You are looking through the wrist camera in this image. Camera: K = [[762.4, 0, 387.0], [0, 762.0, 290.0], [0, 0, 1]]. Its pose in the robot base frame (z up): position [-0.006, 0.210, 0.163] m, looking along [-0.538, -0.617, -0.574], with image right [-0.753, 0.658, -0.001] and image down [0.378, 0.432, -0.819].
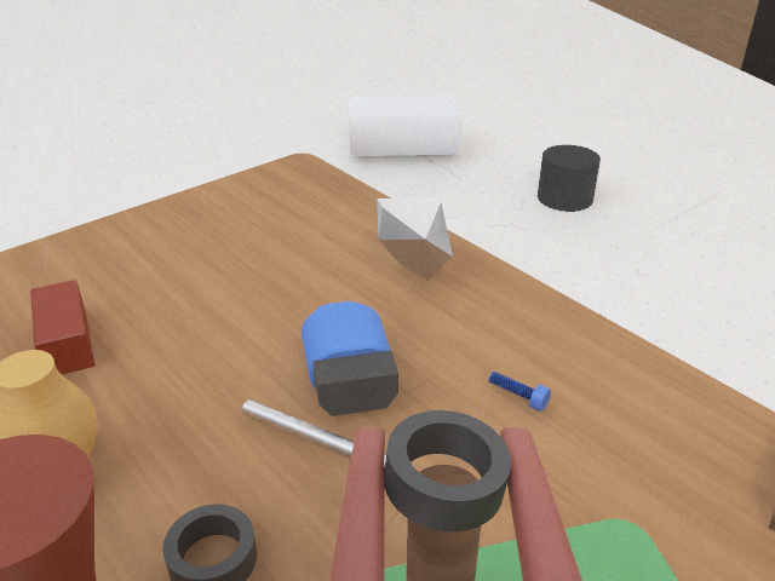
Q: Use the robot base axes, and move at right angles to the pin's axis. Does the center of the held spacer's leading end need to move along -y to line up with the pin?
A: Yes
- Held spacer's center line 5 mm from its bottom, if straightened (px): (444, 464)
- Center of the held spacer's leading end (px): (443, 484)
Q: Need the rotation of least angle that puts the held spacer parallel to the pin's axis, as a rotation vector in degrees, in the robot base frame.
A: [2, 5, 0]
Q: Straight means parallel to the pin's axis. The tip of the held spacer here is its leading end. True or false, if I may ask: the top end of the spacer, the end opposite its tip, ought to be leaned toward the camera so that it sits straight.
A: True
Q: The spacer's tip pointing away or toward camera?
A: toward
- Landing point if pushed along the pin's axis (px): (441, 508)
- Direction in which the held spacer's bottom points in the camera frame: [-0.09, 0.83, 0.54]
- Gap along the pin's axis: 6.6 mm
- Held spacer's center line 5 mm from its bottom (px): (447, 464)
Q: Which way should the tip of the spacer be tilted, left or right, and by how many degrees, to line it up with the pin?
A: Right, 5 degrees
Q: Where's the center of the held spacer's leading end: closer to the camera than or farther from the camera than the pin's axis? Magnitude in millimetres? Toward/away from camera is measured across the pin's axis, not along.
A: 3.5 mm closer
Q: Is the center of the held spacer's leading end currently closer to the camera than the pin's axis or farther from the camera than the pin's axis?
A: Closer
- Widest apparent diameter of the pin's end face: 76 px
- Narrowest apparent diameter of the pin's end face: 59 px
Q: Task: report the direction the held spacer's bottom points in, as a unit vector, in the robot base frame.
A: [0.09, -0.03, -1.00]
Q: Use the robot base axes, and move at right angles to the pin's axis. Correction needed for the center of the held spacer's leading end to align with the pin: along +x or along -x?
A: -x
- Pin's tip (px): (446, 493)
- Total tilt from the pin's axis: 6°
